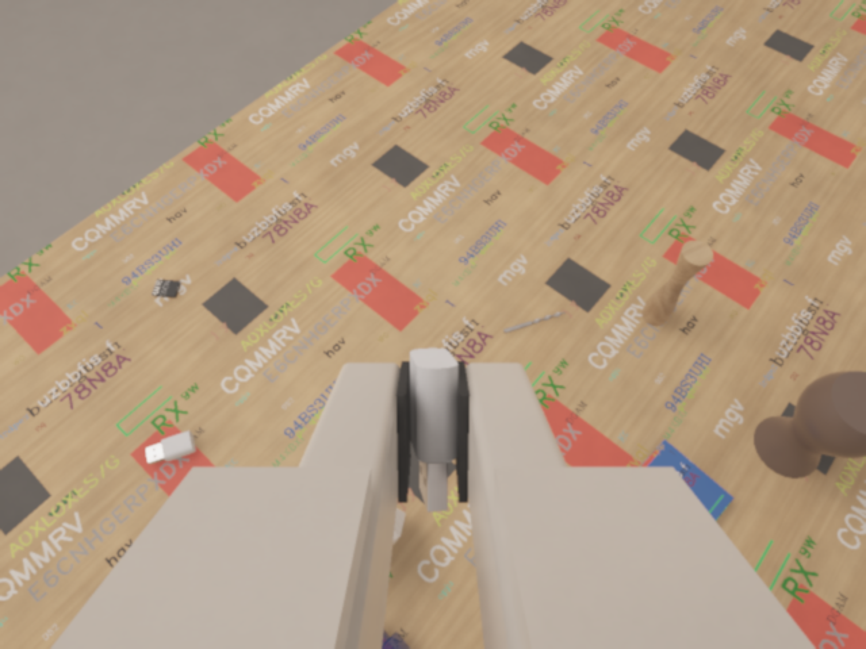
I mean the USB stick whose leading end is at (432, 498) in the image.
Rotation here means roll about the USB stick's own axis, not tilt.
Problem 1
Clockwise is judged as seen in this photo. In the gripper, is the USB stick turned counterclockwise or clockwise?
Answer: counterclockwise
